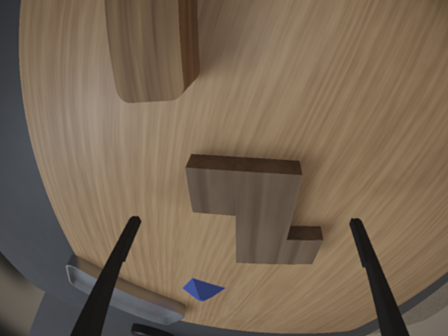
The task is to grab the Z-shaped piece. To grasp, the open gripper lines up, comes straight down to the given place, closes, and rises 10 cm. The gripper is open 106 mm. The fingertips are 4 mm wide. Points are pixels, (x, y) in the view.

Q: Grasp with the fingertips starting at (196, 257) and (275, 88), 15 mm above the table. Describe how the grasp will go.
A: The fingers miss it, and close on air.
